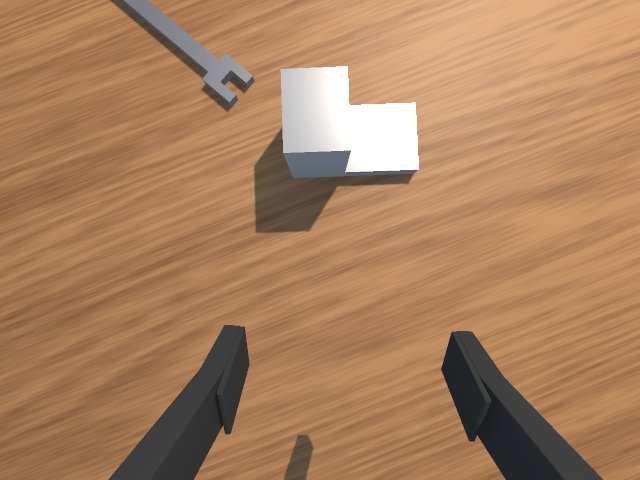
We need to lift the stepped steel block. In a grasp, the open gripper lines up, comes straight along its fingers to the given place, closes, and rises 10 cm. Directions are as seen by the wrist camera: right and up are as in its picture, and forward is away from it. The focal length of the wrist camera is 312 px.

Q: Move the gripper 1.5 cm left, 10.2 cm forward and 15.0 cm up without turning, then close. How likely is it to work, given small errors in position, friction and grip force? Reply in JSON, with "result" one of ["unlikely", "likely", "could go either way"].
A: {"result": "could go either way"}
